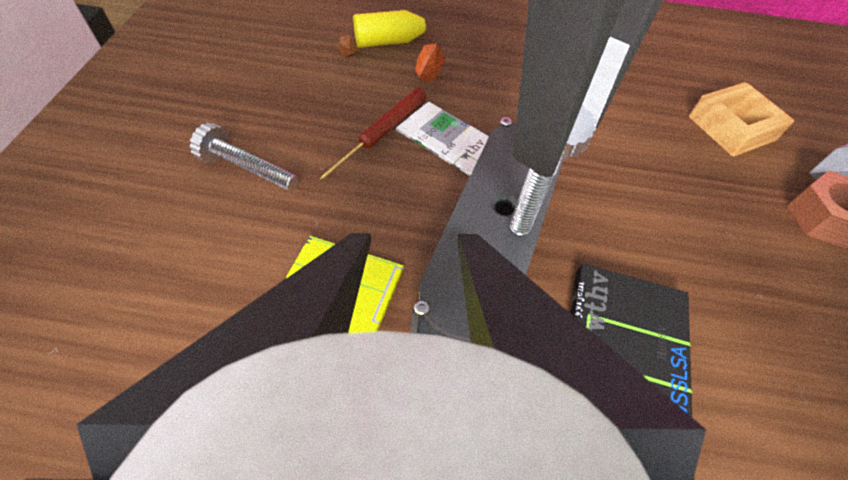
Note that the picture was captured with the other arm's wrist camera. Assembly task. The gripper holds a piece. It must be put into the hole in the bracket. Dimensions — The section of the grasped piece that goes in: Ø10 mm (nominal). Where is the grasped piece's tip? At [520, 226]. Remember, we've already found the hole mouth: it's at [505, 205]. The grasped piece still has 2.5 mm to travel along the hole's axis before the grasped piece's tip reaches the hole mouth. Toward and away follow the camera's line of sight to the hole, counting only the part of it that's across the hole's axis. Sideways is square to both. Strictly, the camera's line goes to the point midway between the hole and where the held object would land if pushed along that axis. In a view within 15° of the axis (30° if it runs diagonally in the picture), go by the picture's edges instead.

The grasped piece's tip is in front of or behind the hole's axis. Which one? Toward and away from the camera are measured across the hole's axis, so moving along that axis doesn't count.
in front
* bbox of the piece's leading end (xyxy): [509, 218, 530, 235]
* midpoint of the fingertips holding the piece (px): [554, 145]
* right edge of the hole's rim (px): [515, 208]
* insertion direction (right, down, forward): [-0.05, 0.56, 0.83]
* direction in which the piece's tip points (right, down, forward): [-0.04, 0.54, 0.84]
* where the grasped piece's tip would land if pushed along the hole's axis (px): [518, 230]
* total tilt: 1°
